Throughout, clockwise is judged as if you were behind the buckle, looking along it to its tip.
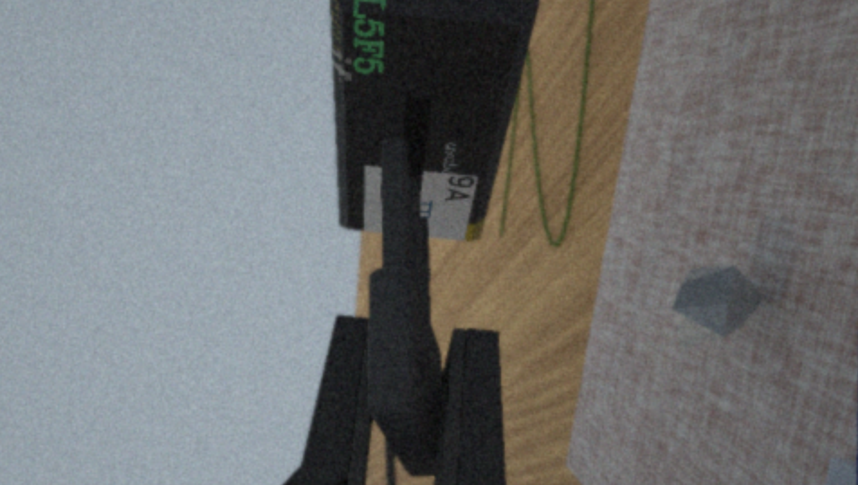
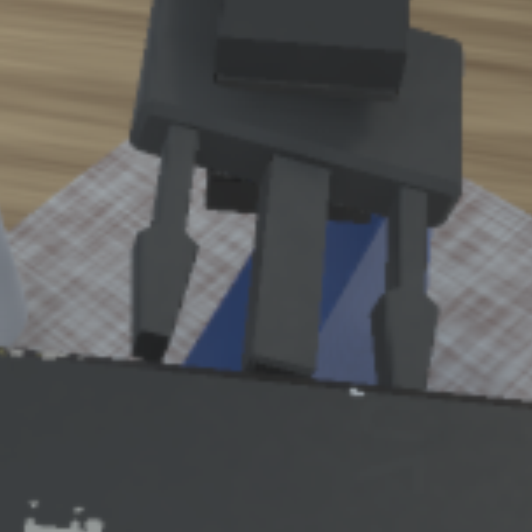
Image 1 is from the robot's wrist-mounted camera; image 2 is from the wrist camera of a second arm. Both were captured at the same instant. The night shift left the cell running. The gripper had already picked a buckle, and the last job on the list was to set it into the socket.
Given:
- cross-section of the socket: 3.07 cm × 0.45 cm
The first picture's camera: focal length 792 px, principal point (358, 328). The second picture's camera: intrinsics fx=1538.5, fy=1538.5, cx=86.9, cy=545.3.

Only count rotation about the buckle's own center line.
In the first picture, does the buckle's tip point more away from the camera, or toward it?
Away
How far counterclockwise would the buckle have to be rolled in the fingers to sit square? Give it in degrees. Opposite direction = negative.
-13
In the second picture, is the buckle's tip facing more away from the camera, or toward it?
Toward
